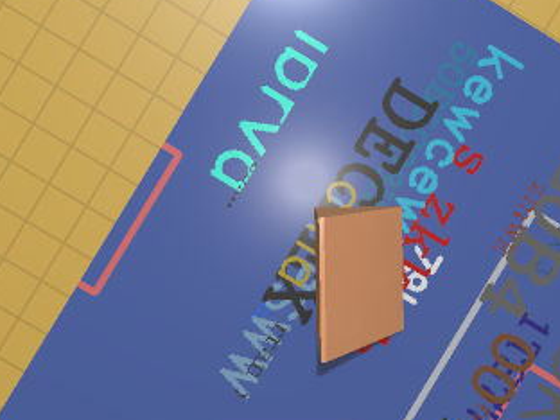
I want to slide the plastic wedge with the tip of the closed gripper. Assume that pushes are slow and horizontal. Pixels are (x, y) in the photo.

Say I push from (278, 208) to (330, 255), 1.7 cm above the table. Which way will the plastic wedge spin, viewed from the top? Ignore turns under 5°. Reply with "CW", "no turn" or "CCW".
CW
